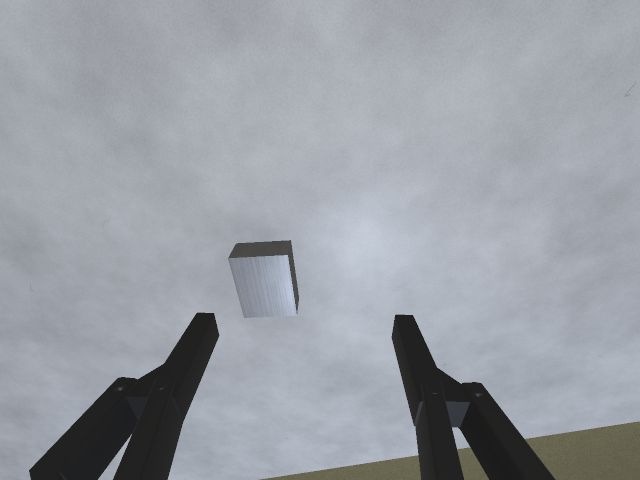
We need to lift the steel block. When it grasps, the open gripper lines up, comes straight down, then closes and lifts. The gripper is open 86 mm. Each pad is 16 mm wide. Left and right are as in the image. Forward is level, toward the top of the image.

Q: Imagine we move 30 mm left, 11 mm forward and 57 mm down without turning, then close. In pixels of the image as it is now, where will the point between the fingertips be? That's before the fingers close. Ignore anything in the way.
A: (262, 246)

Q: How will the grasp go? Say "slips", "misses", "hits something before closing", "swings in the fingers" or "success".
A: success
